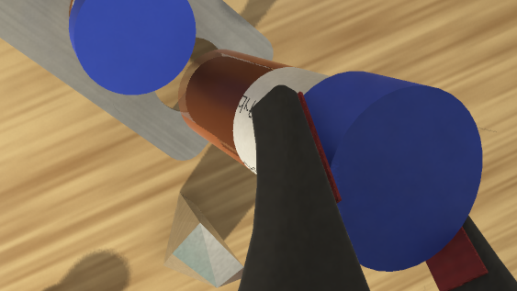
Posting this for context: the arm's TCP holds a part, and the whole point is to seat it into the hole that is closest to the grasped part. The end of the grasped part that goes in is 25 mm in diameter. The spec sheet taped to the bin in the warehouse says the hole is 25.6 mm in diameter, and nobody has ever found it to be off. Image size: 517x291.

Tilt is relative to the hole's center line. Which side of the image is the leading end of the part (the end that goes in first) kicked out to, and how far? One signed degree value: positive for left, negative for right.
5°

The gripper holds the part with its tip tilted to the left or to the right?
The tip is tilted to the left.

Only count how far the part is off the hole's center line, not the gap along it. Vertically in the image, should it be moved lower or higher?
Lower

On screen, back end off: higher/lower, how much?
Higher, 5°

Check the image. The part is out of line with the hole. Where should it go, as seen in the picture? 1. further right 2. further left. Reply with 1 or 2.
1

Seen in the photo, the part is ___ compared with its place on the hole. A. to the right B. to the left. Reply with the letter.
B
